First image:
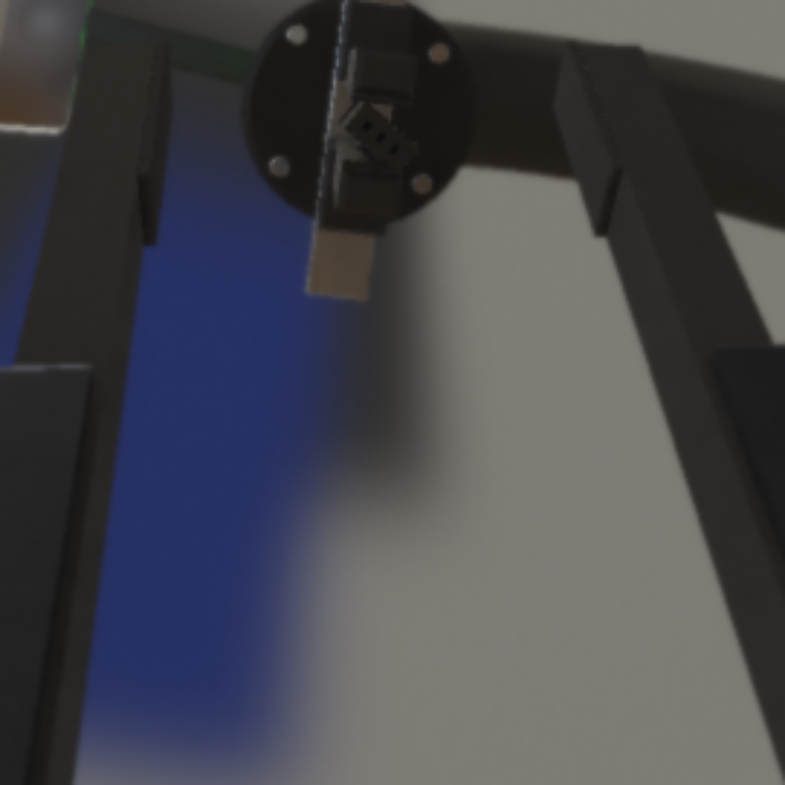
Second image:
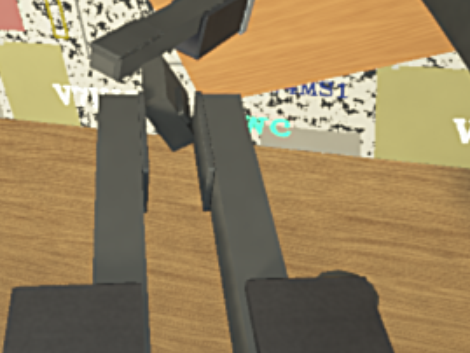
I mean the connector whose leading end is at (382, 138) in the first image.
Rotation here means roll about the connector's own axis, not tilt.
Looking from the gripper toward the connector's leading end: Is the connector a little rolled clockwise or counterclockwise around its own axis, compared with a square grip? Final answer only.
Counterclockwise
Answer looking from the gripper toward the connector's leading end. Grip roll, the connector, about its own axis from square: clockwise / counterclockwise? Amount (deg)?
32 degrees counterclockwise
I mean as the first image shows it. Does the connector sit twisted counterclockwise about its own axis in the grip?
No
